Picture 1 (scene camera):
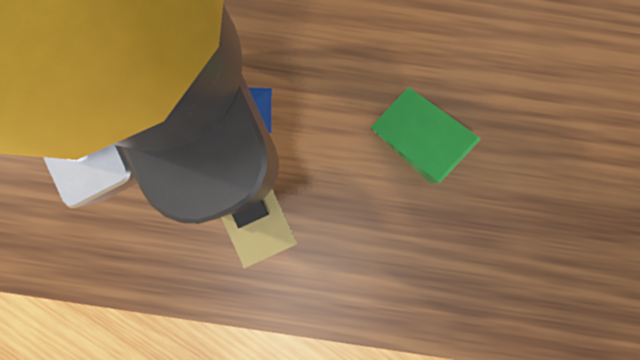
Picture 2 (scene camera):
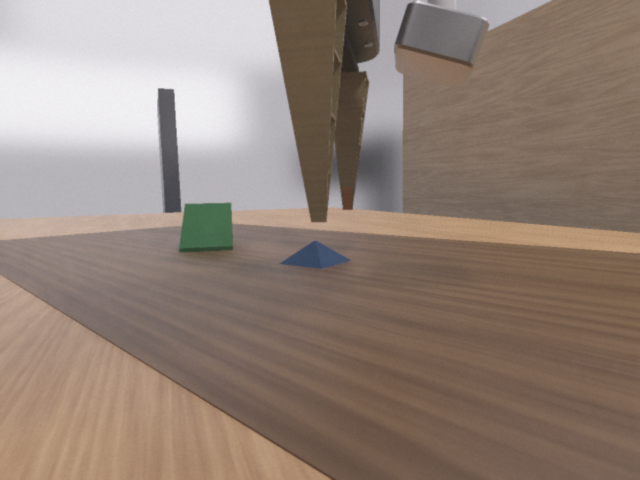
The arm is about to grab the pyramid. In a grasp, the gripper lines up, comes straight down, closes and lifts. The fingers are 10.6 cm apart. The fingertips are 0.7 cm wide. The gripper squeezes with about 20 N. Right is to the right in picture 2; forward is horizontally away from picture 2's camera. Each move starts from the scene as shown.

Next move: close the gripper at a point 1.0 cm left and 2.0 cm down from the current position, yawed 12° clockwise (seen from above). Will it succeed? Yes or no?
No

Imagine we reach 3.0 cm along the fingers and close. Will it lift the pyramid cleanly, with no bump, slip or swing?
No

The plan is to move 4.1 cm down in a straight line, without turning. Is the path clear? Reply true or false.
false

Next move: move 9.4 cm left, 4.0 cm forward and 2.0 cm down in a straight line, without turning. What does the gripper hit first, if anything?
The plastic wedge

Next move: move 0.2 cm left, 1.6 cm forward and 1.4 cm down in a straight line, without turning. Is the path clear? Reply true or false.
true

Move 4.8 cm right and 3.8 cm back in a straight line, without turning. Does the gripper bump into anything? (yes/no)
no
